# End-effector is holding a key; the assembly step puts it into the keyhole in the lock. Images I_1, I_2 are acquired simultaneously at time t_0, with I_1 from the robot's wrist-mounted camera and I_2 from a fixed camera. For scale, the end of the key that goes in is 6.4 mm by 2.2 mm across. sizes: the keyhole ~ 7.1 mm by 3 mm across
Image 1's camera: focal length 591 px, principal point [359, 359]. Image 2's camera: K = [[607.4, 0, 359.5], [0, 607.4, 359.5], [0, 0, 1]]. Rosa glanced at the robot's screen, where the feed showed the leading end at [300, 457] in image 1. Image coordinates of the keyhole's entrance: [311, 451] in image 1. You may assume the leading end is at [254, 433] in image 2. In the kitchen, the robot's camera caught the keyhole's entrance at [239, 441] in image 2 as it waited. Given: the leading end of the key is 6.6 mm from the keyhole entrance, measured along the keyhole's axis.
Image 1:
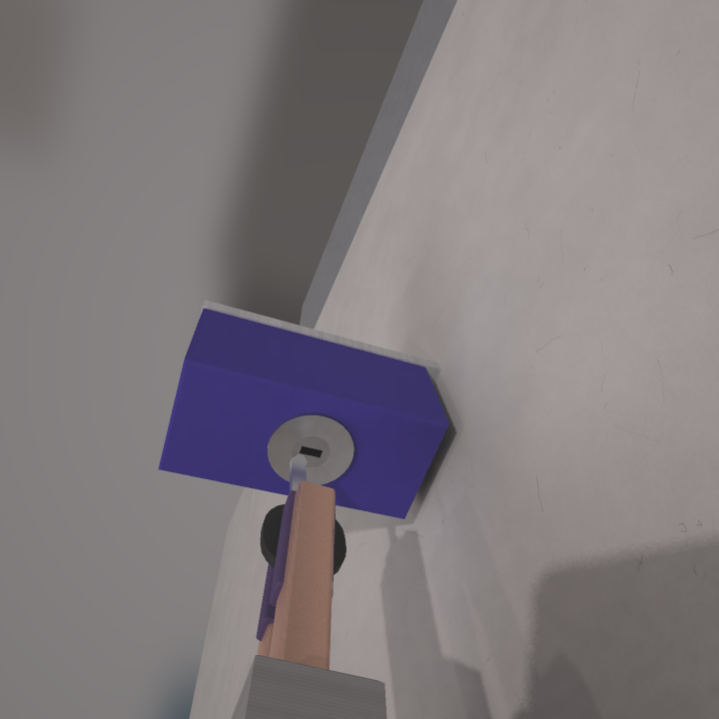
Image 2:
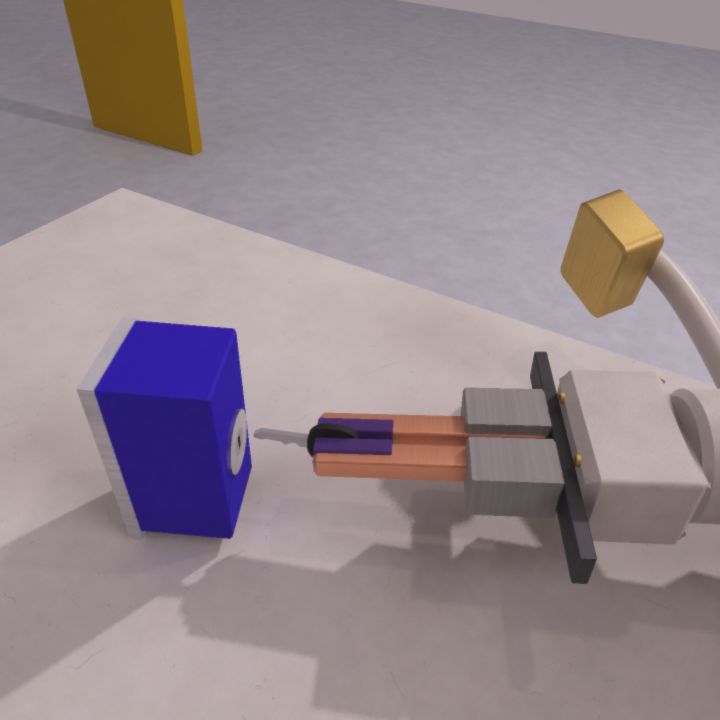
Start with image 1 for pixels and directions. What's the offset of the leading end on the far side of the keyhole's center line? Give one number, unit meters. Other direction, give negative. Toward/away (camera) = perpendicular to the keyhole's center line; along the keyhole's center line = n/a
-0.0027
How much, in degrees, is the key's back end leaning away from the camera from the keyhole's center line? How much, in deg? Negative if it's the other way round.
2.5
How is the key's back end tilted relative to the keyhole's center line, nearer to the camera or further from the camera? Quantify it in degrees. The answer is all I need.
further, 2.5 degrees
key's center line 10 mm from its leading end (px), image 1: [301, 478]
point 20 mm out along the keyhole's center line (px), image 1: [312, 491]
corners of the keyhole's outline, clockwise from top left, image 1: [301, 445], [322, 450], [320, 457], [299, 453]
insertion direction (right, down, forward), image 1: [-0.09, -0.45, 0.89]
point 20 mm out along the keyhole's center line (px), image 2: [285, 445]
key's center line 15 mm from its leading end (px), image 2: [288, 438]
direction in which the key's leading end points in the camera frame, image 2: [-0.99, -0.13, 0.04]
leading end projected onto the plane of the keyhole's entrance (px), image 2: [239, 432]
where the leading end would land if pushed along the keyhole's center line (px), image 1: [300, 445]
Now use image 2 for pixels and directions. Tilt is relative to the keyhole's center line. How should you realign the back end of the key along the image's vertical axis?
Tilt it up
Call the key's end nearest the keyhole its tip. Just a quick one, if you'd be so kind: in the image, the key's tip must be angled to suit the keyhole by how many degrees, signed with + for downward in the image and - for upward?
+2.8°
